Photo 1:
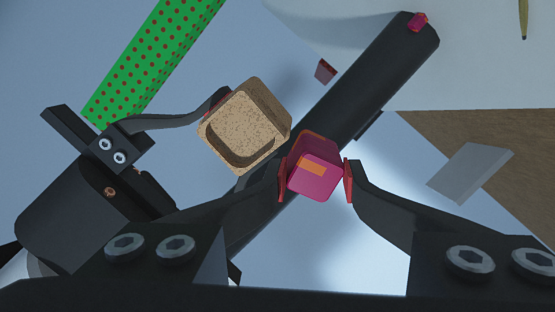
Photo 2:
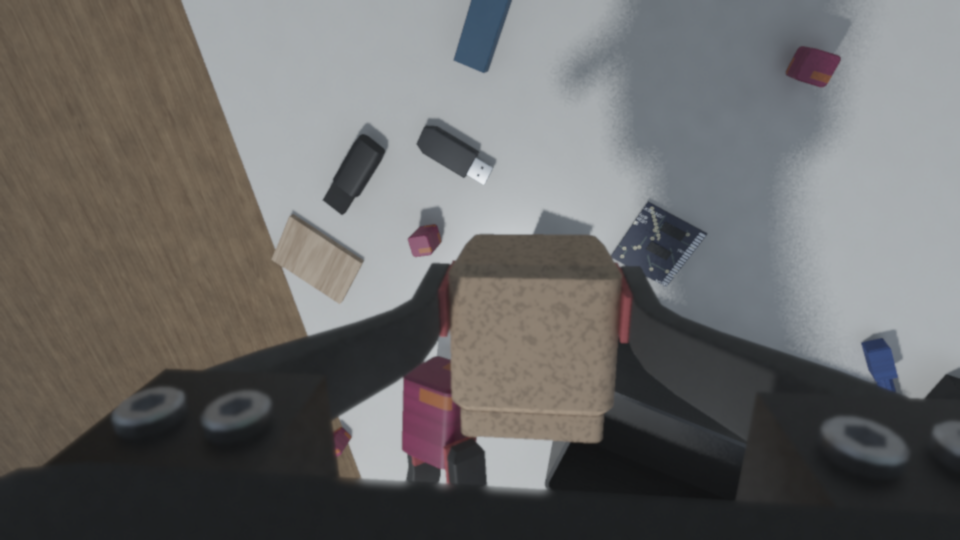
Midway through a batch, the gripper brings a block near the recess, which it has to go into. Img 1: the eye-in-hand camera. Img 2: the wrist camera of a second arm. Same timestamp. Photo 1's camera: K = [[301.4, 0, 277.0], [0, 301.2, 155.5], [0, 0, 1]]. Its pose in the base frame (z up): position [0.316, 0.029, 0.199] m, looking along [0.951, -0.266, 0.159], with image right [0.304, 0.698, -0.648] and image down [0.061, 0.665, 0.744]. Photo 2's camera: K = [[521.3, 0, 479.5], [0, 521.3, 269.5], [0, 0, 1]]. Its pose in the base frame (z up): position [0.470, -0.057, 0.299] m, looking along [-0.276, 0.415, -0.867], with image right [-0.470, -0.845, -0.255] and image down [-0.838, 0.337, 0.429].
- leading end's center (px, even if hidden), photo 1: (311, 151)
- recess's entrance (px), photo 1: (240, 135)
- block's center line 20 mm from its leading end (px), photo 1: (315, 178)
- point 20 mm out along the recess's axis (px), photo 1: (226, 155)
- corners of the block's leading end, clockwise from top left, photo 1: (303, 128), (336, 143), (318, 172), (287, 158)
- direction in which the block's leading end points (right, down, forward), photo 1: [0.04, -0.42, 0.91]
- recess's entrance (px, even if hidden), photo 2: (531, 403)
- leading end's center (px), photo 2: (443, 371)
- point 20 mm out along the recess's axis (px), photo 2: (529, 491)
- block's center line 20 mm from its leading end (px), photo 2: (439, 447)
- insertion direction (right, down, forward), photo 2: [-0.01, -0.96, -0.27]
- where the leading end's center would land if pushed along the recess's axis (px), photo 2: (442, 361)
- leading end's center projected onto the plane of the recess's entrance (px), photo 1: (311, 148)
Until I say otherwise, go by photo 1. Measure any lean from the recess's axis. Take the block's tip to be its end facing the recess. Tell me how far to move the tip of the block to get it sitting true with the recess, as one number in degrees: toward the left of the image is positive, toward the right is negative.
-3°
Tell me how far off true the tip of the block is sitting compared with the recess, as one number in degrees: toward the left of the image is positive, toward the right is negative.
3°
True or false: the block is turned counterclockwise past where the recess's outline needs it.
True
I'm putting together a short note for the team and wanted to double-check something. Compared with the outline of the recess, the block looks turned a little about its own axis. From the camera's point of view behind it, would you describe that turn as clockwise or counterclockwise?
Counterclockwise
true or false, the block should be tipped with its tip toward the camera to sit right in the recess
false
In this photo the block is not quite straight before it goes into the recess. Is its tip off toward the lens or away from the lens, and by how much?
Toward the lens, 3°
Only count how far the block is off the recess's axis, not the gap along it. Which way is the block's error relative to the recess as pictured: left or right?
Right
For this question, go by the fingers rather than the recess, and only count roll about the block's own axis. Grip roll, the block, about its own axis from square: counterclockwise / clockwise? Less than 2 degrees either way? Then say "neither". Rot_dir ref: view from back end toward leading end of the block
clockwise
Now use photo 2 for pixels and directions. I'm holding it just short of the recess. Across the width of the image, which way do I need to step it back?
To the right.
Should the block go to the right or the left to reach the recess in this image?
The right
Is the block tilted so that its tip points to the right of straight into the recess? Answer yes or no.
yes
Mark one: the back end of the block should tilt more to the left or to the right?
right
